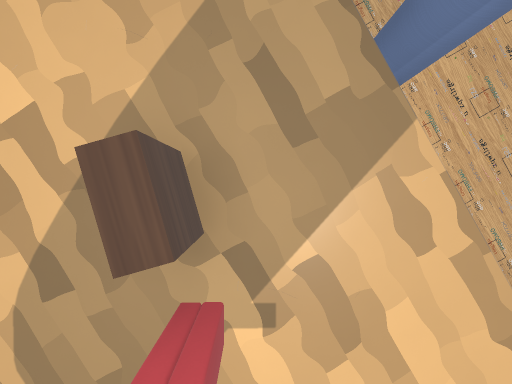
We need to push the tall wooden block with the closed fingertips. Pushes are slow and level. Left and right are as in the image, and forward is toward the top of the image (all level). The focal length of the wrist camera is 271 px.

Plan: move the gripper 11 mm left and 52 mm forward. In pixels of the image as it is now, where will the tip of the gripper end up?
[177, 212]

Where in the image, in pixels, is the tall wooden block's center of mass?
[154, 200]

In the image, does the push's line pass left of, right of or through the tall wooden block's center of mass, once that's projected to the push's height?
Right of it

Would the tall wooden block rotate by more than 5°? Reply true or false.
true

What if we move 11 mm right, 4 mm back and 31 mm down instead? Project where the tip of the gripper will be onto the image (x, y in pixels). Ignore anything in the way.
[231, 303]

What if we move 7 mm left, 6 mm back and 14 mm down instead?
[194, 321]

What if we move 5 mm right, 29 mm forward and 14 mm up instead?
[208, 271]

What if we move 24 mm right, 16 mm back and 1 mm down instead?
[252, 355]

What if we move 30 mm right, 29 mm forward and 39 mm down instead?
[263, 244]

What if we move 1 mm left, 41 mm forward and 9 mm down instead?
[202, 233]

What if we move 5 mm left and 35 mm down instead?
[204, 293]

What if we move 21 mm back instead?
[202, 367]
